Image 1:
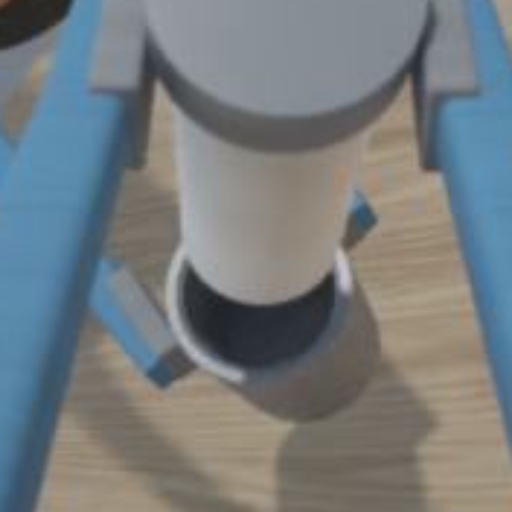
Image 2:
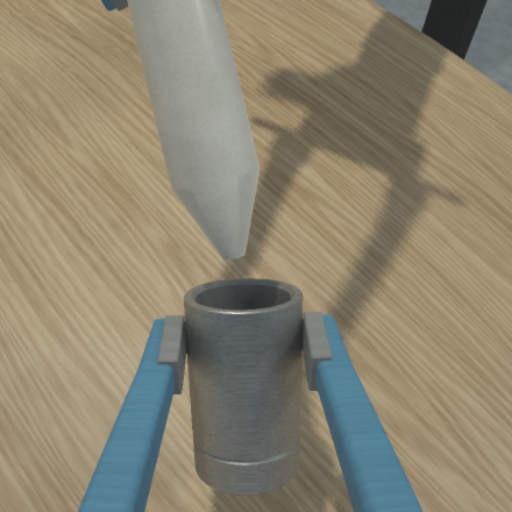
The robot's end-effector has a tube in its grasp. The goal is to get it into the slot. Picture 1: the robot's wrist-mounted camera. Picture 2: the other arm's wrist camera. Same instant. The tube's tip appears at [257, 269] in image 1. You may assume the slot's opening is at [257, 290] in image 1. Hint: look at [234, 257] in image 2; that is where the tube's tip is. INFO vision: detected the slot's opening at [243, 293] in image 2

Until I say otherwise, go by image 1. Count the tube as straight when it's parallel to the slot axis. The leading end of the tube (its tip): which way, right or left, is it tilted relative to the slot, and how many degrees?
Left, 11.3°

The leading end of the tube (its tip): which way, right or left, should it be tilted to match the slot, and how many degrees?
Right, 11.3°

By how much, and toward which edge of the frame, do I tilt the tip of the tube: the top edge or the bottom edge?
4.4° toward the top edge

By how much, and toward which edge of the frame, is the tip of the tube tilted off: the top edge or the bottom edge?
4.4° toward the bottom edge
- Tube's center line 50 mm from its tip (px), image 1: [267, 174]
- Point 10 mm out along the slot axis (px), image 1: [248, 279]
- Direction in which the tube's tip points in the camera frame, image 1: [-0.07, 0.53, 0.85]
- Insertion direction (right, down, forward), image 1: [0.13, 0.46, 0.88]
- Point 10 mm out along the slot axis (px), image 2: [242, 262]
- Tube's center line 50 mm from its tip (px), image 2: [196, 100]
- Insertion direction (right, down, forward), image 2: [0.02, 0.96, 0.29]
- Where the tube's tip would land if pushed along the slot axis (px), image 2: [235, 293]
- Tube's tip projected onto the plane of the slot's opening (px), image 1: [267, 283]
